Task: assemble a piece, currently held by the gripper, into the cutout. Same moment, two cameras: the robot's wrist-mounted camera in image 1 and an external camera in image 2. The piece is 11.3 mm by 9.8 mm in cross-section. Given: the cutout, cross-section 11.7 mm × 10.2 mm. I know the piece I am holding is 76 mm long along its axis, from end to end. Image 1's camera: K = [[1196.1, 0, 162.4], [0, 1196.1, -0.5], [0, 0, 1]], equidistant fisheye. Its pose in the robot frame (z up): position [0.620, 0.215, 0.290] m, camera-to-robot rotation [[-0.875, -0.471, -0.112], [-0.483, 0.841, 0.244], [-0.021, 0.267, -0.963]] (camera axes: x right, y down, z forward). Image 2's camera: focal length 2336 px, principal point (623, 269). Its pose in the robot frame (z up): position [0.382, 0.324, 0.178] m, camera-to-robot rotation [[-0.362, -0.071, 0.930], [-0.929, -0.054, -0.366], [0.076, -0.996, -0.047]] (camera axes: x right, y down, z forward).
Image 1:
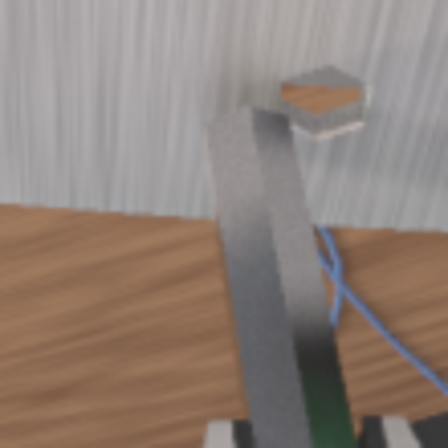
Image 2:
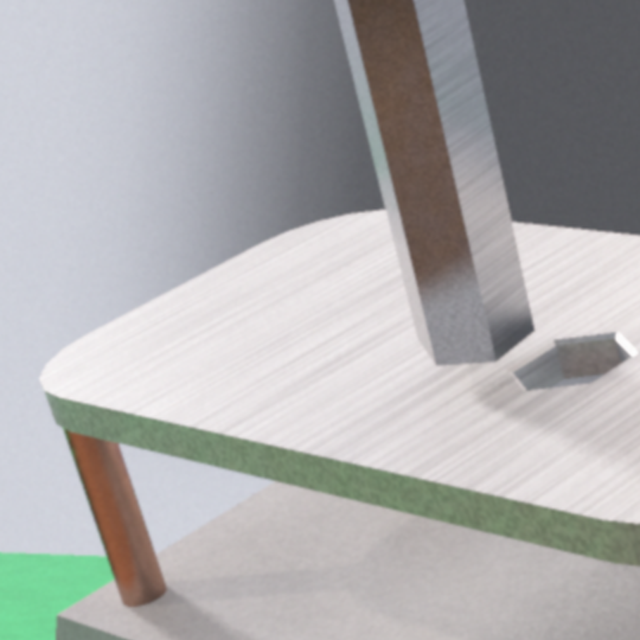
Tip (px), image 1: (245, 134)
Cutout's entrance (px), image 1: (322, 104)
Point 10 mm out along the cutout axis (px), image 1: (327, 168)
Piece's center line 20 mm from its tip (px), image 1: (272, 281)
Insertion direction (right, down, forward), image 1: [0.05, -0.65, 0.76]
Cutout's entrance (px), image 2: (571, 360)
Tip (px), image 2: (476, 334)
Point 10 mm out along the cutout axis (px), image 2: (546, 261)
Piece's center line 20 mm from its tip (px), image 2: (432, 146)
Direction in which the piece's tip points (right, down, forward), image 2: [0.16, 0.85, 0.50]
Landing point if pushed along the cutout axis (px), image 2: (483, 363)
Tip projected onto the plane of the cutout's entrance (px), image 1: (245, 116)
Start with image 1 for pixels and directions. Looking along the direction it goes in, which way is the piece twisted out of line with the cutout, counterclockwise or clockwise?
It's twisted 3° counterclockwise out of line.
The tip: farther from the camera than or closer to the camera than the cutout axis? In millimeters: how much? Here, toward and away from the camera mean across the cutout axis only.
2 mm farther
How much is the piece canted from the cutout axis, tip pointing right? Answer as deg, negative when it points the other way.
-8
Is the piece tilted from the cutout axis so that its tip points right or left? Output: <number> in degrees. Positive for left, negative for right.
8
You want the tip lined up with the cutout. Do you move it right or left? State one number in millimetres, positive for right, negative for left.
9
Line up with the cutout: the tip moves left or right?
Right
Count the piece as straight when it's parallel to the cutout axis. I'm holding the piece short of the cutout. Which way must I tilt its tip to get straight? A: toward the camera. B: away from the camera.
B
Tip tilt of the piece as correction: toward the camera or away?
As correction, the tip should be tilted 6° away from the camera.
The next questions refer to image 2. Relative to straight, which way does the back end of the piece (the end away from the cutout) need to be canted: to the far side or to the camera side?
Far side
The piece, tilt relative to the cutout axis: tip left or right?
Left
